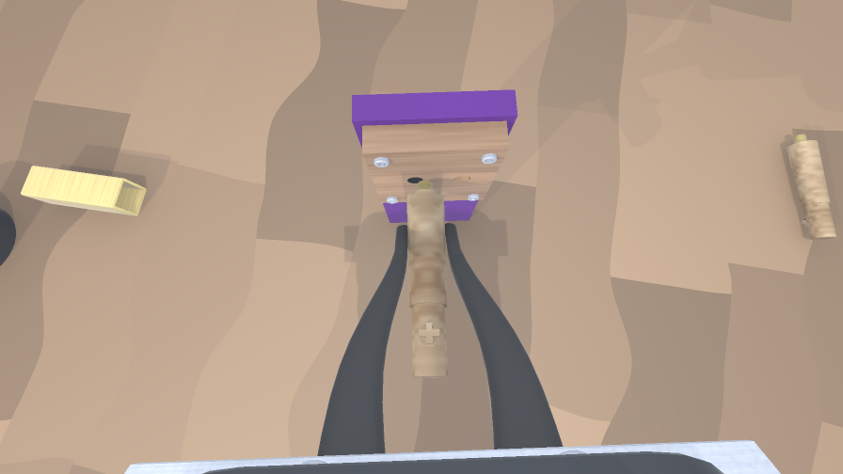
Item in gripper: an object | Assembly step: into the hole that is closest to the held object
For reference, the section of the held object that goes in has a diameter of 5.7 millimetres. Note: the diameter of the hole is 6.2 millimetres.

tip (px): (425, 183)
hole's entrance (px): (415, 180)
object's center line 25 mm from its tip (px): (426, 242)
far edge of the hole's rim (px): (415, 183)
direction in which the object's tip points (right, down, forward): [-0.02, -0.91, 0.41]
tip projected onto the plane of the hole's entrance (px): (424, 182)
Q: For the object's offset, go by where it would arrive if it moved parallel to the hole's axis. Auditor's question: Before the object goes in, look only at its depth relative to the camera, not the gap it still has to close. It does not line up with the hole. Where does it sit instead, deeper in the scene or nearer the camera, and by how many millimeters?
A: Deeper in the scene, 2 mm
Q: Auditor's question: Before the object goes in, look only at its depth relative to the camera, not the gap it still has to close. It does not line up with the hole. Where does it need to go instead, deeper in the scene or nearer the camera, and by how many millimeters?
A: Nearer the camera, 2 mm
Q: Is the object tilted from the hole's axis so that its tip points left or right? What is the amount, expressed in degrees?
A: 1° right
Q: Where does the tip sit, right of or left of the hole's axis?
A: right
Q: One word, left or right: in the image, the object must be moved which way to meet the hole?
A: left
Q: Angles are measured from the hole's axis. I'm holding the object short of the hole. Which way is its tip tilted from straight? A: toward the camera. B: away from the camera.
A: B
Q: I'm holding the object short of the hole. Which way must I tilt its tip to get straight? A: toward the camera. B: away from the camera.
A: A
